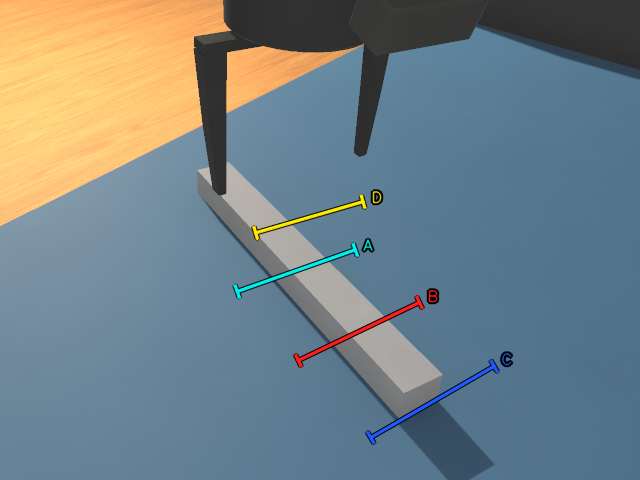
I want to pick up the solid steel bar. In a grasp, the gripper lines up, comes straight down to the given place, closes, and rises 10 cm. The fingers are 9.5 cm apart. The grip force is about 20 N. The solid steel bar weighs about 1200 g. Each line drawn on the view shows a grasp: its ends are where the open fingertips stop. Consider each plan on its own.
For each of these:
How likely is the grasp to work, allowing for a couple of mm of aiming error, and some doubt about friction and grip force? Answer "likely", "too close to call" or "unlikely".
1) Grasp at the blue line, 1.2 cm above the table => unlikely
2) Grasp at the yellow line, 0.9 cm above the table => unlikely
